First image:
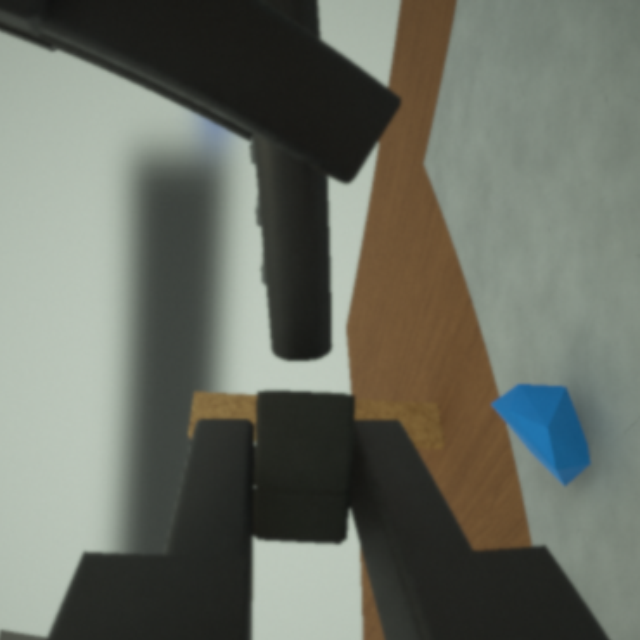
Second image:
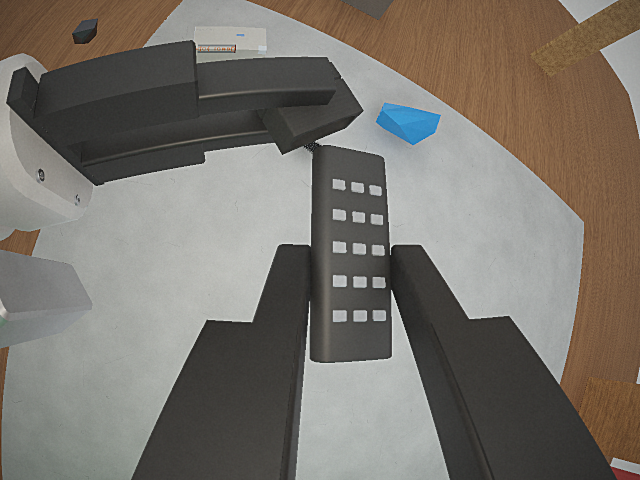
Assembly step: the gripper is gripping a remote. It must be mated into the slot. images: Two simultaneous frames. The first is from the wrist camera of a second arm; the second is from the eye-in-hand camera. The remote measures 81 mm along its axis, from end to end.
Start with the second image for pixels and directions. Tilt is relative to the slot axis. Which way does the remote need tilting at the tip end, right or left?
Left

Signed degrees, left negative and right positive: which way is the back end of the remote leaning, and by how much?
-25°

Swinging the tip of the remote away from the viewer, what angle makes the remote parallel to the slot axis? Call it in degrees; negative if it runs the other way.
-25

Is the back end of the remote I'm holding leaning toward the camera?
Yes.

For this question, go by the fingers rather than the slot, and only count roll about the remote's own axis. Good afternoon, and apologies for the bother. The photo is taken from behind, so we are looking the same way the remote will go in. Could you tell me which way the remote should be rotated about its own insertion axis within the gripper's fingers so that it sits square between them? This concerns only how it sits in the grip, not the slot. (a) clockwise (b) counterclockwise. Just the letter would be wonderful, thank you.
b

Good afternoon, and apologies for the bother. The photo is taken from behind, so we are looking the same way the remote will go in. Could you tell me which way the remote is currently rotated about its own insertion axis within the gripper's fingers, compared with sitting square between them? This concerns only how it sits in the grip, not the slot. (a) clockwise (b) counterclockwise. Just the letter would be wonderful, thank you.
a

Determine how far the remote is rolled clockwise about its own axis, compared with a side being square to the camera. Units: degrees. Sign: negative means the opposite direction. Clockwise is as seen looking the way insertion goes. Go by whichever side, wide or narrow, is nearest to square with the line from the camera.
25
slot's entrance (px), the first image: [306, 392]
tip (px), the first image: [300, 325]
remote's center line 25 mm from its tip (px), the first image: [294, 218]
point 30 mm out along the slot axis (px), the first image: [310, 256]
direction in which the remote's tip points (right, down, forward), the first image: [0.08, 0.79, 0.61]
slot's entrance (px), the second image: [323, 131]
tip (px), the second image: [349, 156]
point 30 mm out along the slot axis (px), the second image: [359, 192]
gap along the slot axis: 14.7 mm
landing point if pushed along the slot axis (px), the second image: [331, 127]
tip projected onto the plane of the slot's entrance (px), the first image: [298, 391]
